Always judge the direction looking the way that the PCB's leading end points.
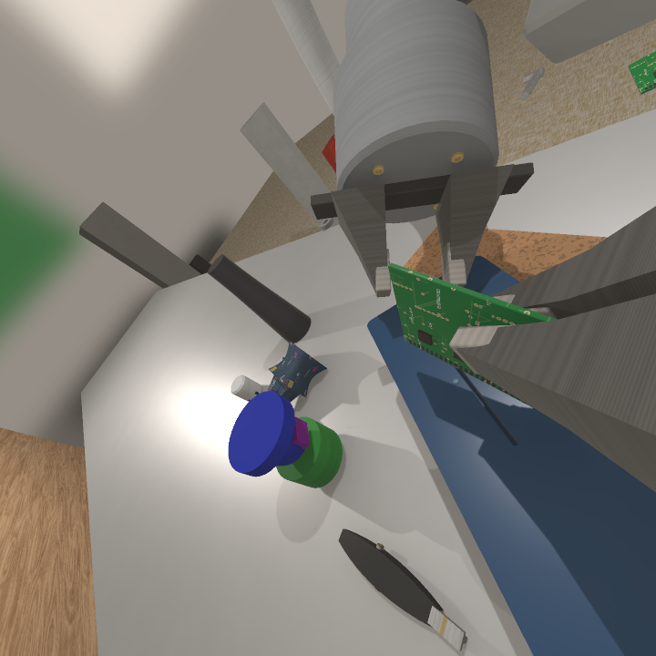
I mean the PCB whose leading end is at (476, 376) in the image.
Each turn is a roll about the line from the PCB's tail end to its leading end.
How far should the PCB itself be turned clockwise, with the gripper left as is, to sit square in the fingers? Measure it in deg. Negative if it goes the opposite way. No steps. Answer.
-6
